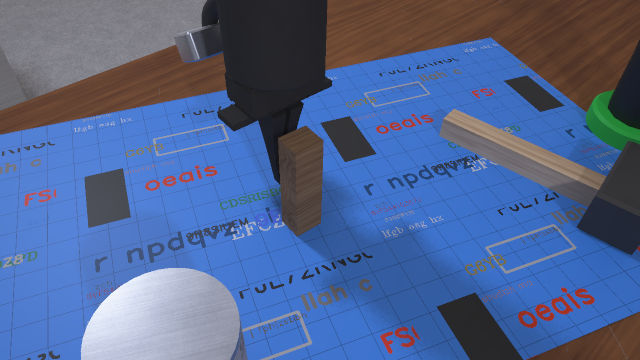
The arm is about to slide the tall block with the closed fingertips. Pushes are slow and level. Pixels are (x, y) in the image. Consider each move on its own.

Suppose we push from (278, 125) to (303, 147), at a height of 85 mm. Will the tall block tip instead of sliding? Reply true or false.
true

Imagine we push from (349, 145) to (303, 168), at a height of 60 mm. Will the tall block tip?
Yes
